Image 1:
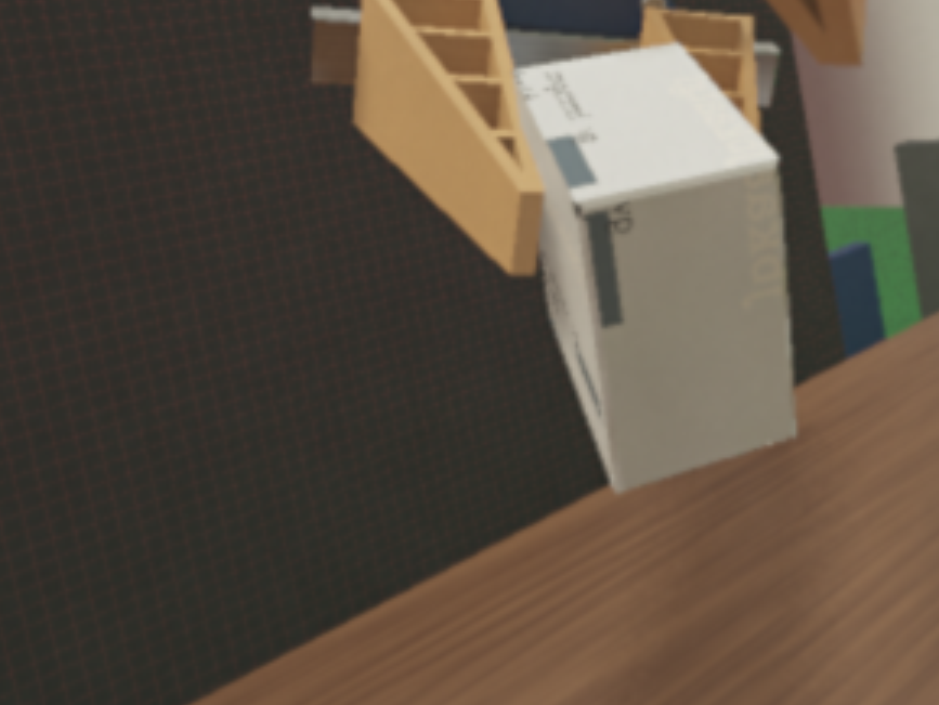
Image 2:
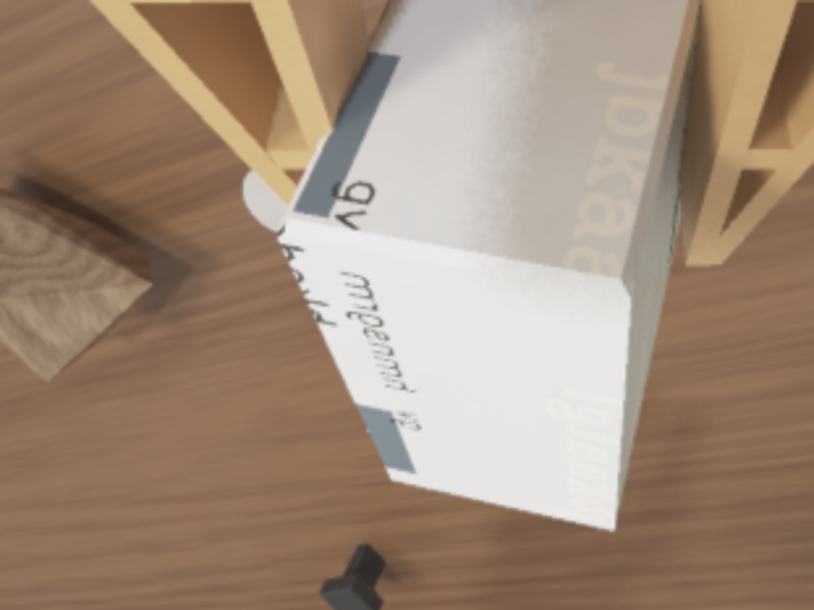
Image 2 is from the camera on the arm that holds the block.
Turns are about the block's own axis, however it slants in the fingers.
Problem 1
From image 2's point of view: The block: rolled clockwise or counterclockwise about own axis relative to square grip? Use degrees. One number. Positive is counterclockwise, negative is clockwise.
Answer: -14
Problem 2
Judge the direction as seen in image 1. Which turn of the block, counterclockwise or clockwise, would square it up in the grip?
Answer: clockwise
